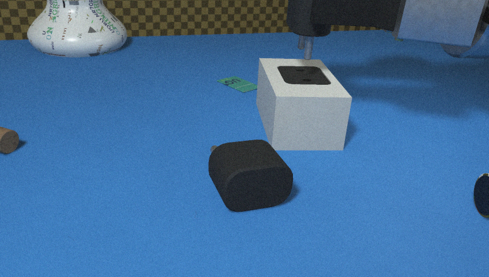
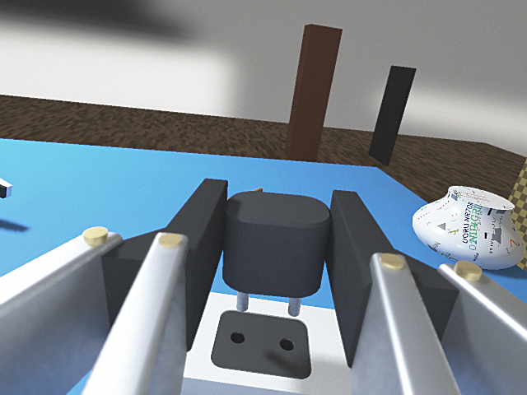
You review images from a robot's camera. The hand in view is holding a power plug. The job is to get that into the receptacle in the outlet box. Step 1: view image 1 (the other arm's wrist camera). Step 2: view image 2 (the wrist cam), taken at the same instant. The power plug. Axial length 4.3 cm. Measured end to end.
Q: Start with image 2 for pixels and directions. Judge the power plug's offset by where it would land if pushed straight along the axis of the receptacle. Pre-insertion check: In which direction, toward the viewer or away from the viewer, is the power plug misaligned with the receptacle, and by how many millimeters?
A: Away from the viewer, 1.0 mm

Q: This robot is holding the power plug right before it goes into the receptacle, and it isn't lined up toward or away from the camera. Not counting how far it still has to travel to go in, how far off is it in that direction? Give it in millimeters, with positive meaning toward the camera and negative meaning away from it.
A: -1.0 mm

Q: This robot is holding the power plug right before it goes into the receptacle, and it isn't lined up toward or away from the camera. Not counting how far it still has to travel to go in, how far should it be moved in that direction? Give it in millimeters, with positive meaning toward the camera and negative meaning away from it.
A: +1.0 mm

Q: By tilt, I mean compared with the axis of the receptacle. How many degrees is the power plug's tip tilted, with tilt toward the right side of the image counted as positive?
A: 3°
